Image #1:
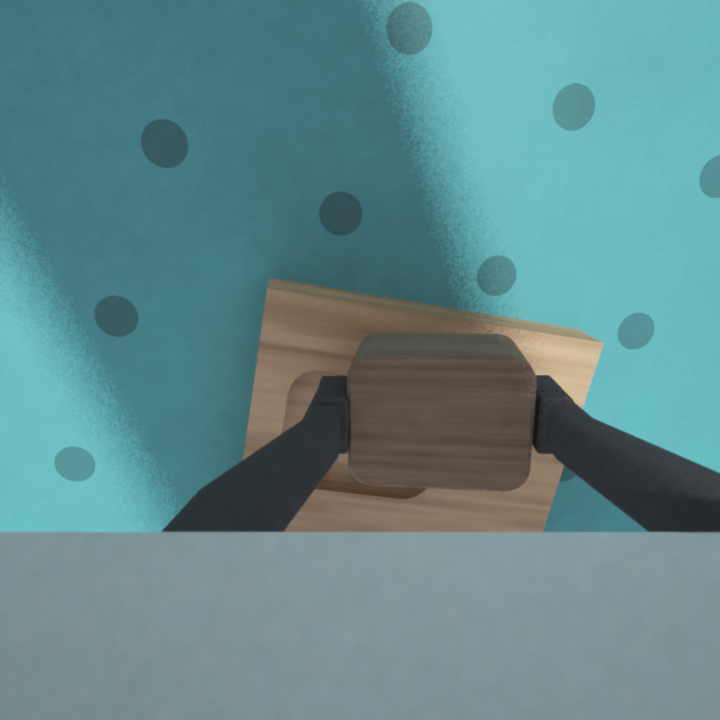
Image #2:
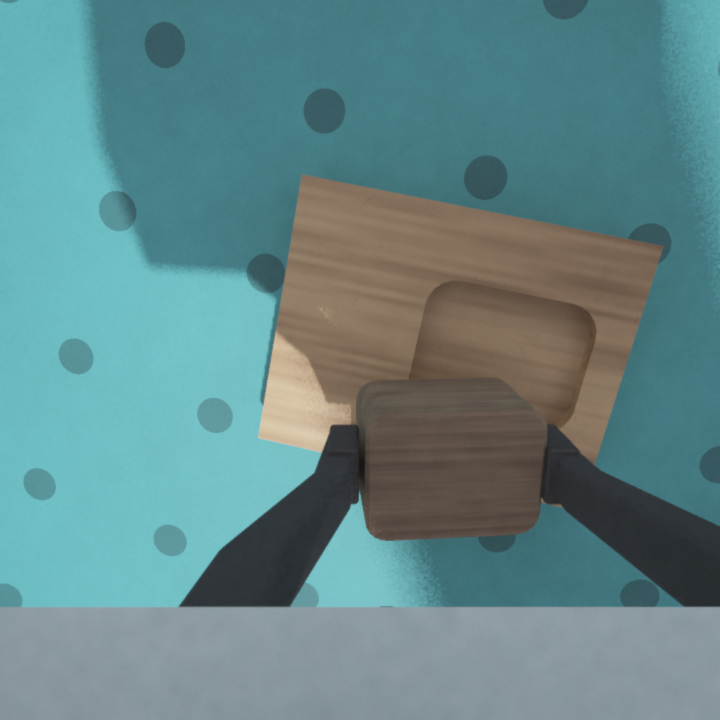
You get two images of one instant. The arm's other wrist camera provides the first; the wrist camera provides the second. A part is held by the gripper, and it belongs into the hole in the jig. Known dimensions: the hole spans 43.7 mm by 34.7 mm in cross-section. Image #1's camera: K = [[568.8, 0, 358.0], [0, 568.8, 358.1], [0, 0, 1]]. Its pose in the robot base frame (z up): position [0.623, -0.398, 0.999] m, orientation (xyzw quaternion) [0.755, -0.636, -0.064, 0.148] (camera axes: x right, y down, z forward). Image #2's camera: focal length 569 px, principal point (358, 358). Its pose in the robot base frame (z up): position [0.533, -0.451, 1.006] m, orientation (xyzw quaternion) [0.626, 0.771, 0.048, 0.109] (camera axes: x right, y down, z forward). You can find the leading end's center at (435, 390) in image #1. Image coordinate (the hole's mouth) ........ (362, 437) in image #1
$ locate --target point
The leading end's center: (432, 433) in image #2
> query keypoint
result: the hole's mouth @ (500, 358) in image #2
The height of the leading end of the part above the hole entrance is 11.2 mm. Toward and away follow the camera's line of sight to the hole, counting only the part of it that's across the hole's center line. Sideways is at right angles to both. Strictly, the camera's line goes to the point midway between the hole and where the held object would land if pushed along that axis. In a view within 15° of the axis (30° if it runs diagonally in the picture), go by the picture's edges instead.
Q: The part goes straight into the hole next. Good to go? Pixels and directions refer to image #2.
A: Not yet. Swing the part's rear end 10° left and 6° towards the camera, pivoting on its leading end. Twist it 11° clockwise, as seen from its rear end. Move the part 21.5 mm right and 11.4 mm towards the camera. Then slide it straight in.
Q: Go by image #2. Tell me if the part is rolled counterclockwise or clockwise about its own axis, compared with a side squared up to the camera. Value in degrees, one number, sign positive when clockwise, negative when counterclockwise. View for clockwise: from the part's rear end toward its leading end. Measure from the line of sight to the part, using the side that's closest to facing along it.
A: 28
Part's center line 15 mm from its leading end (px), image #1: (437, 411)
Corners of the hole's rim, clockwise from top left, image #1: (292, 366), (454, 389), (426, 501), (273, 484)
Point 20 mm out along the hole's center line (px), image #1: (371, 474)
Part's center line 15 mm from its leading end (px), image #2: (446, 459)
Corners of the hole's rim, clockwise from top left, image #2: (431, 274), (604, 310), (565, 438), (403, 402)
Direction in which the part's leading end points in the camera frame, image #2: [-0.09, -0.26, 0.96]
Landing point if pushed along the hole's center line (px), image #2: (431, 419)
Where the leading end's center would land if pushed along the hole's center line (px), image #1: (426, 375)
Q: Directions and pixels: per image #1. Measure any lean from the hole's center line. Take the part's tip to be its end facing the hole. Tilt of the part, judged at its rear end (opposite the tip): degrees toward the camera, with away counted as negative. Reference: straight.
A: 7°
